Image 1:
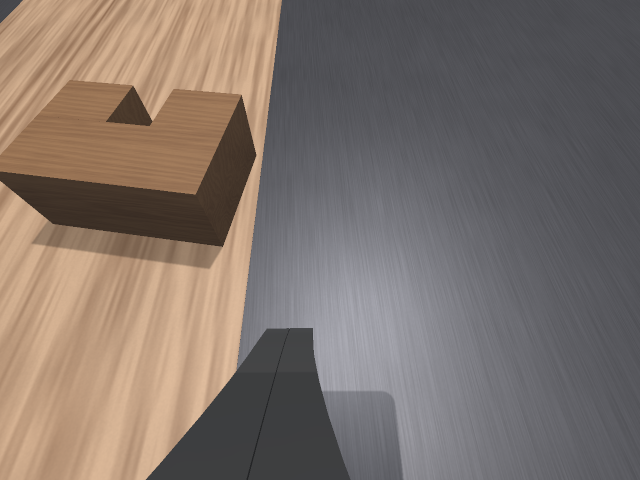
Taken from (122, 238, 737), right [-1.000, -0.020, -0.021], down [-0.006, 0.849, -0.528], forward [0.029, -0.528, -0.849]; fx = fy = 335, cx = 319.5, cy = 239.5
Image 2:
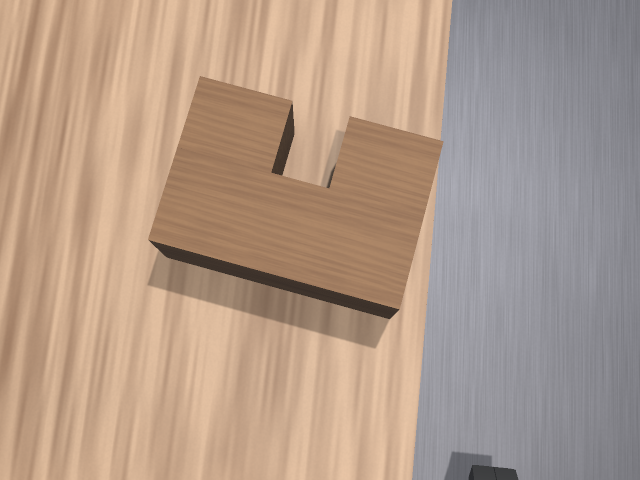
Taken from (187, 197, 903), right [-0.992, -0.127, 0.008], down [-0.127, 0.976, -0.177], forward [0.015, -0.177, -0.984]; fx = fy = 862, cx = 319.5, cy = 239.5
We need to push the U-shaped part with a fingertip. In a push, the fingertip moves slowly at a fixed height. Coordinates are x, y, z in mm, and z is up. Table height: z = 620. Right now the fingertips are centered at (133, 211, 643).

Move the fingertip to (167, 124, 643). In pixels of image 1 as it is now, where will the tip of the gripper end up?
(222, 126)

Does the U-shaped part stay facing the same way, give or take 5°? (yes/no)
no
